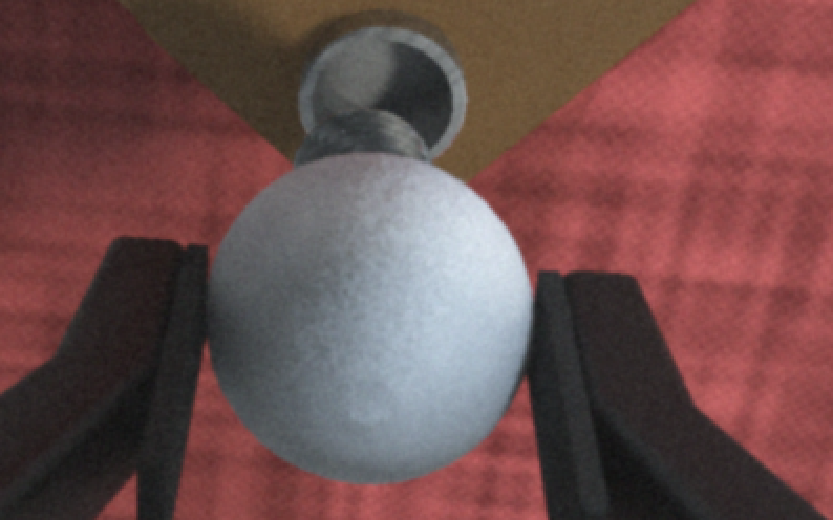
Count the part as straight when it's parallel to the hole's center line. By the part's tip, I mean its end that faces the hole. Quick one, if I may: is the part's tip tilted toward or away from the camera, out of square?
Away
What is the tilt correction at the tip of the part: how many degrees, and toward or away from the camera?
7° toward the camera
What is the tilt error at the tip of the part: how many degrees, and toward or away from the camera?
7° away from the camera
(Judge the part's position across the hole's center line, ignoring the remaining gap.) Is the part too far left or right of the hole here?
left
